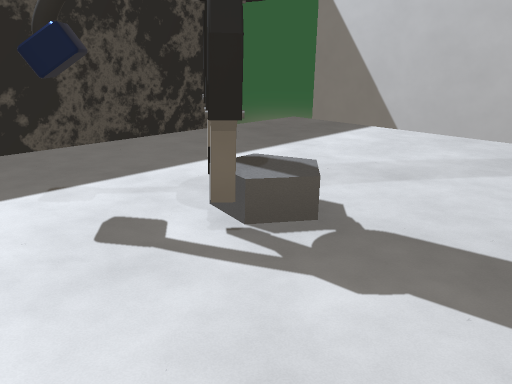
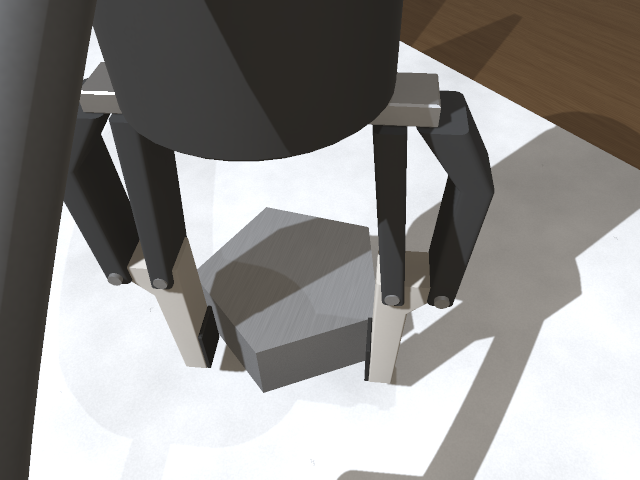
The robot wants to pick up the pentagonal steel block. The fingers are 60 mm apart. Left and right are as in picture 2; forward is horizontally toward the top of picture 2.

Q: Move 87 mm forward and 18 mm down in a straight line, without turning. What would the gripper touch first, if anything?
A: The pentagonal steel block
